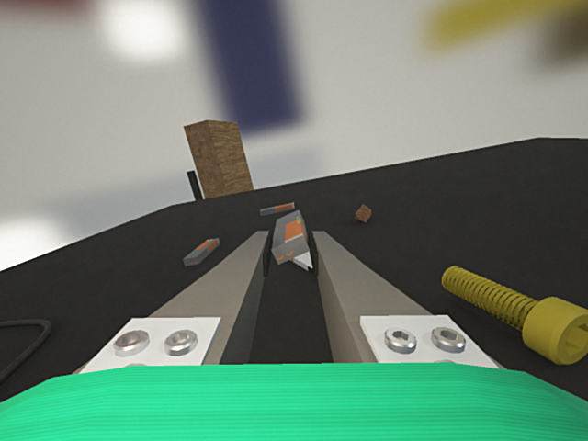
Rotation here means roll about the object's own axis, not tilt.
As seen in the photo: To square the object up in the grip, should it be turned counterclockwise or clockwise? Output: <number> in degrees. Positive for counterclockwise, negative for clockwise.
-24.5
